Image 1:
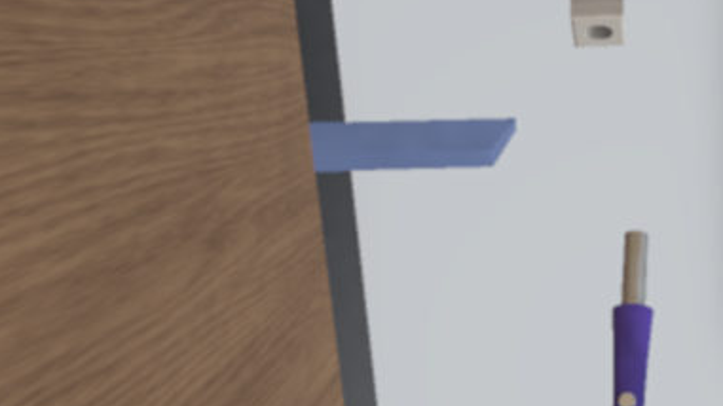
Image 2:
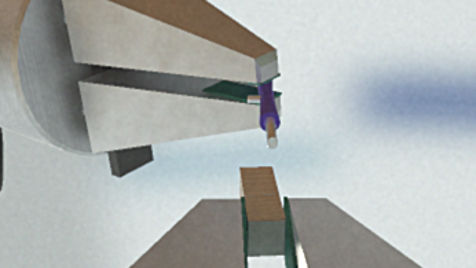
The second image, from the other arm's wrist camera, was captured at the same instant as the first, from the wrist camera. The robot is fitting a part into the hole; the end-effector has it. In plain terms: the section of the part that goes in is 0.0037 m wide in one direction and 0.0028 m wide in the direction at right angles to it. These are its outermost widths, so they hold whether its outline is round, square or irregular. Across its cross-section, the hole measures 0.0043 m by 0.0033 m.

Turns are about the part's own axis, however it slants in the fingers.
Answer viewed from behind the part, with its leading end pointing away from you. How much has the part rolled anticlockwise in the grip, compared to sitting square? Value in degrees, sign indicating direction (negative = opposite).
4.7
